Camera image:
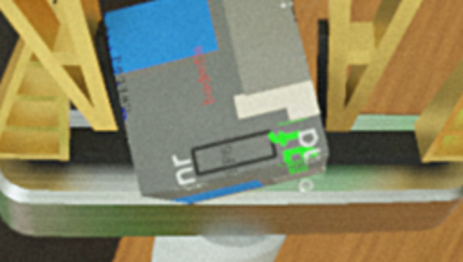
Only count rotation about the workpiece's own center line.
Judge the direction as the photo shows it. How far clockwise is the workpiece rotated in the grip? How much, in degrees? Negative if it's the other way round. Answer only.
-14
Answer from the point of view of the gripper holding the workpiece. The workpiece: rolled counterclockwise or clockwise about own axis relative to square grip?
Counterclockwise
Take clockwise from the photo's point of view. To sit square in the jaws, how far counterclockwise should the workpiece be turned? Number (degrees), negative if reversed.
-14
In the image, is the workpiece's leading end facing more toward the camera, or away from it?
Away
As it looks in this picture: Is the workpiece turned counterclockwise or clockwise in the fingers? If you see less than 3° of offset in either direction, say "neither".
Counterclockwise
